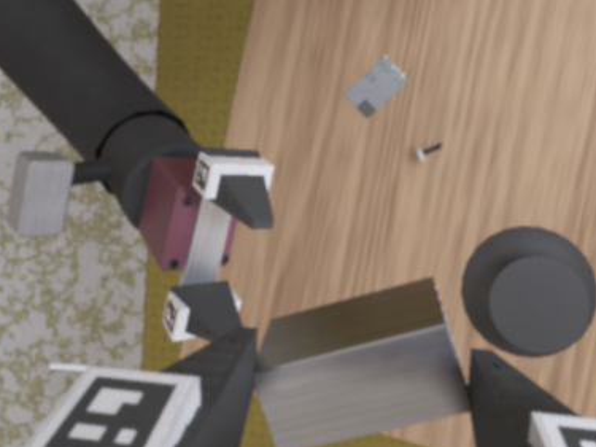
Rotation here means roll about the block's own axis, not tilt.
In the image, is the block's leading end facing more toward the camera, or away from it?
Away
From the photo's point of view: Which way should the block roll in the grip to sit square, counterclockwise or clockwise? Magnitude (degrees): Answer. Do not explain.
Clockwise, 20°
